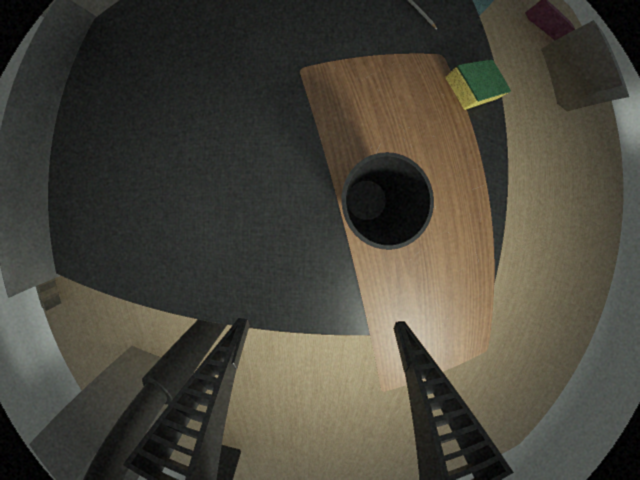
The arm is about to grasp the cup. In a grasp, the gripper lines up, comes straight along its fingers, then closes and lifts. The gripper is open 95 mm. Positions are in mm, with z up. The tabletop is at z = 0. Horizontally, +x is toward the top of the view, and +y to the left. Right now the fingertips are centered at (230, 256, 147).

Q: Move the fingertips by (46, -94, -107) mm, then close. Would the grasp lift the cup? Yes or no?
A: No

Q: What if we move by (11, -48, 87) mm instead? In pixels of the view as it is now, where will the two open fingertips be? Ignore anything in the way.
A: (320, 442) and (545, 382)

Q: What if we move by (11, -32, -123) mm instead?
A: (308, 258) and (390, 258)

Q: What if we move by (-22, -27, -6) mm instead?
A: (291, 345) and (420, 341)

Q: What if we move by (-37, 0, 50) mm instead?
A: (236, 416) and (404, 418)
